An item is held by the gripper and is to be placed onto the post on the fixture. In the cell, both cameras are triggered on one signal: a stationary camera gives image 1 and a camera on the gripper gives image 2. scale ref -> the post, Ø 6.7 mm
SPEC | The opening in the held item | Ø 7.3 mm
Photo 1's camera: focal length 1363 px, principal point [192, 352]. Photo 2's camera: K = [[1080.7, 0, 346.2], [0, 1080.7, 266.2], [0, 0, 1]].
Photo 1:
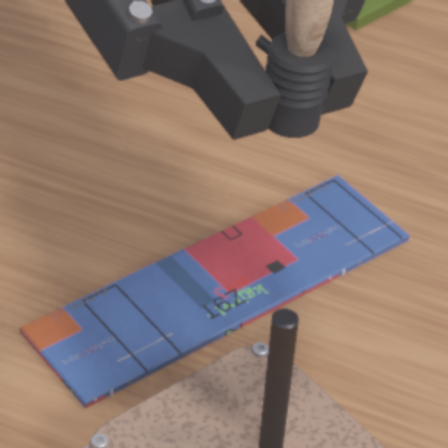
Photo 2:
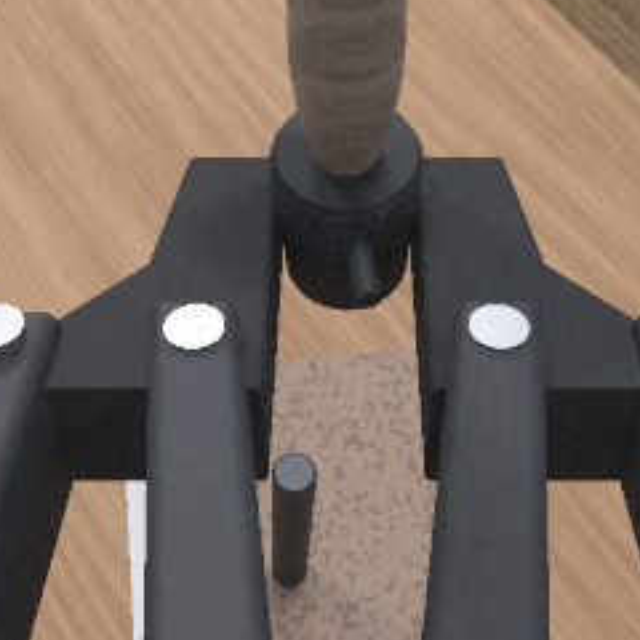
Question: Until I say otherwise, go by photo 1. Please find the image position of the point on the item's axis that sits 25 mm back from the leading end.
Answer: [307, 17]
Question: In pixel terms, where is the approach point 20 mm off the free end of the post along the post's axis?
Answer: [292, 257]
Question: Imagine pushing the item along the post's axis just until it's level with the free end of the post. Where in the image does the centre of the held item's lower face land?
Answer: [269, 321]
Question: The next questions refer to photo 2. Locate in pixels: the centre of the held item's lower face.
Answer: [346, 259]
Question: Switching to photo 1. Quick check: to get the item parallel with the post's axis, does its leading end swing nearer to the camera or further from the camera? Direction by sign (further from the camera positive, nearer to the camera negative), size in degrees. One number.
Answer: 2.0
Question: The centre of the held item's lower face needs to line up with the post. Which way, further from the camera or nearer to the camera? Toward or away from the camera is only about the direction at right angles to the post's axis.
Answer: Further
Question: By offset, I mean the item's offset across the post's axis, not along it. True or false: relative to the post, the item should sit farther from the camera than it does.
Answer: True
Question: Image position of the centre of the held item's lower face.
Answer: [290, 121]
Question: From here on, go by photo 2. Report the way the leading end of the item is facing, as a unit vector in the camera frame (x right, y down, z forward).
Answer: [0.00, 0.53, 0.85]
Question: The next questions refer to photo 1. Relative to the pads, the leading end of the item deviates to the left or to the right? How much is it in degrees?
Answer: 0.0°
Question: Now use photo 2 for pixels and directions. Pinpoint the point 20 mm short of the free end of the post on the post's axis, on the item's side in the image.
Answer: [297, 417]
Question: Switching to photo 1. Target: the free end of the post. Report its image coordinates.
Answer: [285, 317]
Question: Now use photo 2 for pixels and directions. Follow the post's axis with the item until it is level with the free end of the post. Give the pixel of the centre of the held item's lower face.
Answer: [322, 476]
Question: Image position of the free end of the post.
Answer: [294, 472]
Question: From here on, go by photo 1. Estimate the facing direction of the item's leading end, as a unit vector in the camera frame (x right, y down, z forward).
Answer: [-0.08, 0.69, 0.72]
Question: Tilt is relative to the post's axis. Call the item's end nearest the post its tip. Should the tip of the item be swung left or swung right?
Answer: It should be swung right.
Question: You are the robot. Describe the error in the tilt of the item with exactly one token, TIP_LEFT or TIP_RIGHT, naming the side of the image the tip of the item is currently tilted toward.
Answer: TIP_LEFT
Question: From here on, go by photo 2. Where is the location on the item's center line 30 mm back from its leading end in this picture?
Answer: [346, 52]
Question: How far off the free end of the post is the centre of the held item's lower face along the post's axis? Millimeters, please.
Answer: 61 mm
